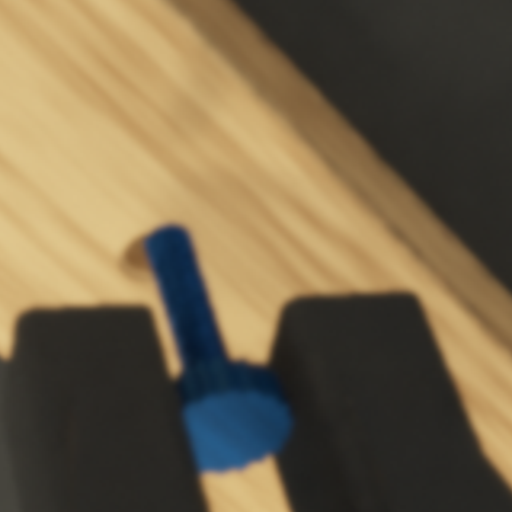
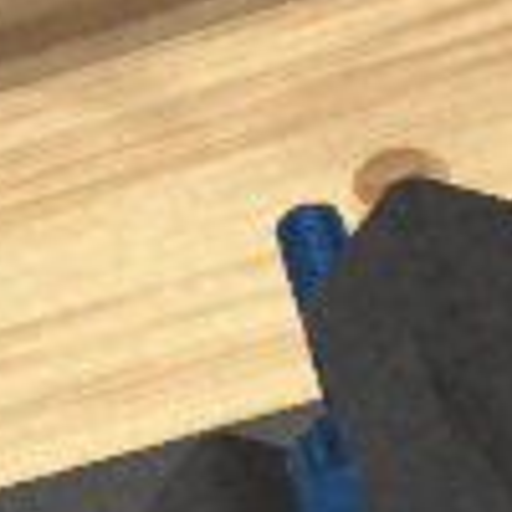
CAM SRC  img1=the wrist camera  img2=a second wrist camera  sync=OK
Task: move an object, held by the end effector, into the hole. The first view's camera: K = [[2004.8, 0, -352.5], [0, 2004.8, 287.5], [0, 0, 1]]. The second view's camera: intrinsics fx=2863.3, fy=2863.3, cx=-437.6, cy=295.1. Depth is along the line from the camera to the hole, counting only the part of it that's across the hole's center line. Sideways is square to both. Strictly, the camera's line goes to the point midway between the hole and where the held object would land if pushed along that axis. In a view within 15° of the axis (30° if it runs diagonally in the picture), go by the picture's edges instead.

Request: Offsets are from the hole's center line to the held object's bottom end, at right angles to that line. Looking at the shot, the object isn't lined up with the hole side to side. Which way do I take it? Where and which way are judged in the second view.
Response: Right

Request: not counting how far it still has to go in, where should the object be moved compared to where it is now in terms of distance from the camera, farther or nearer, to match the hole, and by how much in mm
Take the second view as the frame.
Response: farther, 3.8 mm

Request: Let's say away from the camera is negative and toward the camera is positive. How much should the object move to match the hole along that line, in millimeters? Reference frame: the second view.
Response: -3.8 mm

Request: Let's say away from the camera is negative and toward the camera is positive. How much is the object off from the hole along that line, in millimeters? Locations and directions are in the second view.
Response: +3.8 mm
